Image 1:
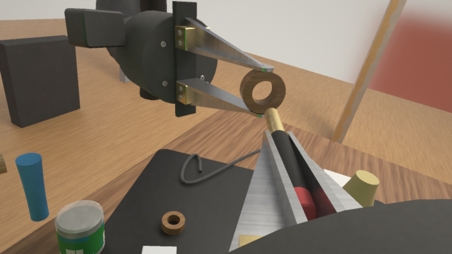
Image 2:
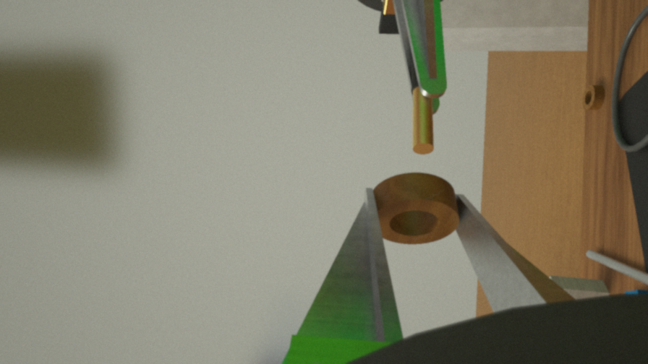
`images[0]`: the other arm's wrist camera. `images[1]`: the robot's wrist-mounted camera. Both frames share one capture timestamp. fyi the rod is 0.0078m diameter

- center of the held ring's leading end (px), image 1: [264, 93]
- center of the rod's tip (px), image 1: [271, 114]
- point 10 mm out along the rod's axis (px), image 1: [269, 107]
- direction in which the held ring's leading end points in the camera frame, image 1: [0.13, 0.43, -0.89]
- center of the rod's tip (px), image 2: [423, 149]
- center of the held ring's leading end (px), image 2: [412, 197]
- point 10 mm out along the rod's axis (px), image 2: [423, 171]
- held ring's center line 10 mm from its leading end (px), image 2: [413, 221]
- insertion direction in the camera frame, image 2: [0.11, -0.88, 0.47]
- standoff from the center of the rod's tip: 22.2 mm
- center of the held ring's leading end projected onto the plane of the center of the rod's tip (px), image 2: [412, 144]
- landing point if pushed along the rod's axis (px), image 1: [268, 106]

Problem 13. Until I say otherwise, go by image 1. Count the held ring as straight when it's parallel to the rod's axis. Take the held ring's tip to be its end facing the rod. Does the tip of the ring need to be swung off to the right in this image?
No.

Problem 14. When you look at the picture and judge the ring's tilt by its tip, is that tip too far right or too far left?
The tip is too far right.

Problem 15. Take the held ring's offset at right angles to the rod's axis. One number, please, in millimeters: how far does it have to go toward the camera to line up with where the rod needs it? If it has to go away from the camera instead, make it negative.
-5.1 mm

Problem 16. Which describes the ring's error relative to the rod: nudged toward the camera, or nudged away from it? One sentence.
It's nudged toward the camera.

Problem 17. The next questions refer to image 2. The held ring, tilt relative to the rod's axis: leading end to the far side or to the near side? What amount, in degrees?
8.4° to the far side

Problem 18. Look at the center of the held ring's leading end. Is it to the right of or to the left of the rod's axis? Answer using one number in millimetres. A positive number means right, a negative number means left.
-4.1
